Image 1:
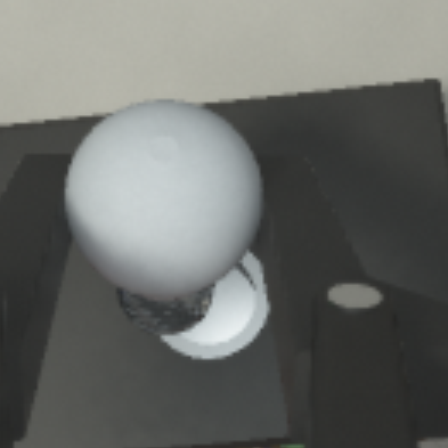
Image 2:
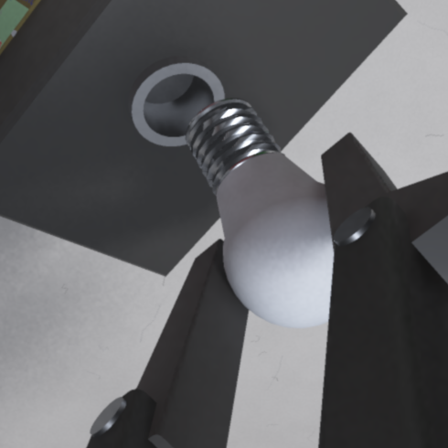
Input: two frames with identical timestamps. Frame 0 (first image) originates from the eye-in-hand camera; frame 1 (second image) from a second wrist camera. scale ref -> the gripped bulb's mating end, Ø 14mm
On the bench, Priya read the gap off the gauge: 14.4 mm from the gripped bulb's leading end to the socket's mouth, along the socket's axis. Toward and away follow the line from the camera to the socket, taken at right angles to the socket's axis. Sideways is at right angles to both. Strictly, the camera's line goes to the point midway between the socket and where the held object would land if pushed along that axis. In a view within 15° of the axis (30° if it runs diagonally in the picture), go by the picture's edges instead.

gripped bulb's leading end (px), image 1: (165, 291)
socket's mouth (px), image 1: (208, 296)
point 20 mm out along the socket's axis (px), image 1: (199, 282)
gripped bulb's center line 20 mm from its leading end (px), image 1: (164, 231)
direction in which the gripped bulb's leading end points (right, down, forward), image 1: [0.01, 0.54, 0.84]
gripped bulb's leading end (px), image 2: (218, 123)
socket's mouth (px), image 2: (179, 106)
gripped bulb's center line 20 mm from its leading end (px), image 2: (270, 208)
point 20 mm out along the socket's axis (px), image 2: (210, 162)
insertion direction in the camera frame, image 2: [-0.38, -0.57, 0.73]
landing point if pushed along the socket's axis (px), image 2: (195, 86)
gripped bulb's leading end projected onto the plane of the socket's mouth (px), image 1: (174, 301)
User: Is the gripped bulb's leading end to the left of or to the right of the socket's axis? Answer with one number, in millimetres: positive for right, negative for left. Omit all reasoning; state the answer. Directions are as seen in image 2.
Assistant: 4.8
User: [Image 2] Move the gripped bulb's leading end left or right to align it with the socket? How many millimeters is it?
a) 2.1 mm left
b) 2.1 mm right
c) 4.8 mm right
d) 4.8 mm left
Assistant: d
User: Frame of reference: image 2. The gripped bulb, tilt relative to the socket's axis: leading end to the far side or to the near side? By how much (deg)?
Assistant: near side, 16.8°
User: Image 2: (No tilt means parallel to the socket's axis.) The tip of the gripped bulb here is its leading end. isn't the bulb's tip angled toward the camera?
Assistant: yes
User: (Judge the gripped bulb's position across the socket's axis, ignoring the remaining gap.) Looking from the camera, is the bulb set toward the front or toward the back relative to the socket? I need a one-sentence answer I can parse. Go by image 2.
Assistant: It is set toward the front.
